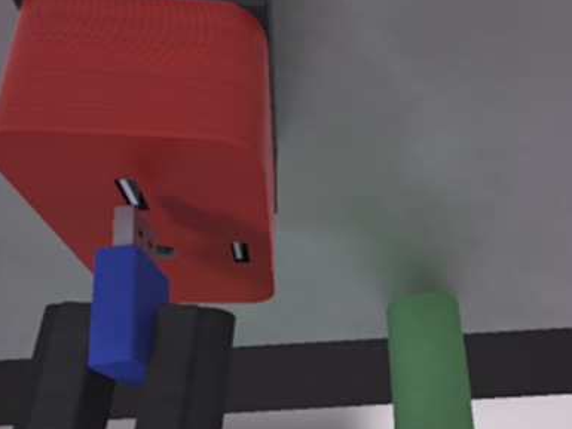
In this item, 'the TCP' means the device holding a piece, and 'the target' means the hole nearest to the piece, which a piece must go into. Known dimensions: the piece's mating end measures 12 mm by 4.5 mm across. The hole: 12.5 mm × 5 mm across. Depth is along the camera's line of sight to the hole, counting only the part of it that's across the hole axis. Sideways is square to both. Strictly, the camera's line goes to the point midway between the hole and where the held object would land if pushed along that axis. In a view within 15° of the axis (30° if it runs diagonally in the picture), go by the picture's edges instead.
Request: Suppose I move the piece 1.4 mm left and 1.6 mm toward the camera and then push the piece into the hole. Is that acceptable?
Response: Not yet. That move goes the wrong way. Swing the piece's back end 4.2° left and 2.8° away from the camera, pivoting on its leading end. Twist it 8.6° clockwise, as seen from its back end. Shift the piece 1.4 mm left and 1.6 mm away from the camera. Then slide it straight in.
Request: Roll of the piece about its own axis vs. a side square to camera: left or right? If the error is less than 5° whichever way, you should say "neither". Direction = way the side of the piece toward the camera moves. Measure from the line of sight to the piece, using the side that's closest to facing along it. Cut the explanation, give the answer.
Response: left
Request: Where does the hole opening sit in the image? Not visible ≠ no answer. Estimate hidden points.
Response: [132, 195]
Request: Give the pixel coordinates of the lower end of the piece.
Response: [136, 220]
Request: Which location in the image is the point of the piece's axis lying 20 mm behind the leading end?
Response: [134, 296]
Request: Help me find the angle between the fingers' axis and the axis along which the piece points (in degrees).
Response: 9.8
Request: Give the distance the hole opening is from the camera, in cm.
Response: 12.8 cm
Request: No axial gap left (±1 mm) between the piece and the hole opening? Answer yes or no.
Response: no
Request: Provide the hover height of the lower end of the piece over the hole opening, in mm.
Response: 7.5
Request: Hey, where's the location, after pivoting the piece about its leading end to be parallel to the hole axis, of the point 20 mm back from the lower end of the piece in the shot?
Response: [126, 297]
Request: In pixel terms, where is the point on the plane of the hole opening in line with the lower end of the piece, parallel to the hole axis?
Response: [139, 193]
